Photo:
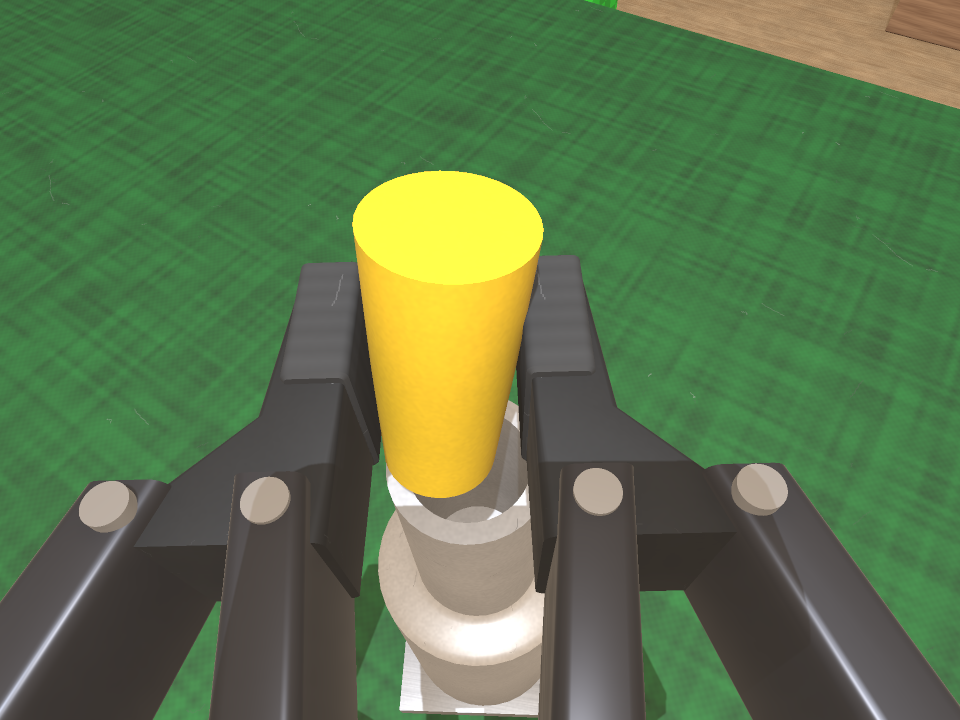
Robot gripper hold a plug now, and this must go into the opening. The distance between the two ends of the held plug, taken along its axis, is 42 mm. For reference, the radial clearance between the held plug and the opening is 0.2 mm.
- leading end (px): (440, 449)
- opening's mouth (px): (468, 462)
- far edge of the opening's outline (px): (460, 409)
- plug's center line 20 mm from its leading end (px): (443, 362)
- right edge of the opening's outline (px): (530, 453)
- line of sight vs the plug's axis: 34°
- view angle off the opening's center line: 26°
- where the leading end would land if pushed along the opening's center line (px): (440, 453)
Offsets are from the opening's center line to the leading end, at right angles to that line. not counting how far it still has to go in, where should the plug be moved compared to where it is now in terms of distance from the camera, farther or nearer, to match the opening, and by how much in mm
nearer, 2.2 mm
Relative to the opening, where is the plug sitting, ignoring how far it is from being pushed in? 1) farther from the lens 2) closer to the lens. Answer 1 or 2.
1
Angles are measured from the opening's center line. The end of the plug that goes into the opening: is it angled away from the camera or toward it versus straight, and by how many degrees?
Toward the camera, 7°
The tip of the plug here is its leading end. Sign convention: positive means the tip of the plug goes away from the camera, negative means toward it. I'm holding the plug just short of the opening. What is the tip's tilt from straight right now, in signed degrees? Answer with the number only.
-7
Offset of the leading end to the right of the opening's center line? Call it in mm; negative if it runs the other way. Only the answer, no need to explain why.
-4.1
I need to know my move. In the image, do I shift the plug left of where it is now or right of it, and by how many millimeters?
Right of it, 4.1 mm
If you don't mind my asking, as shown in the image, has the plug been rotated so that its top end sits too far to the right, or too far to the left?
Its top end sits 7° too far to the right.
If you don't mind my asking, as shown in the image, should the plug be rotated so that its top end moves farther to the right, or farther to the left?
Its top end should move 7° farther to the left.
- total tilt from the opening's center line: 9°
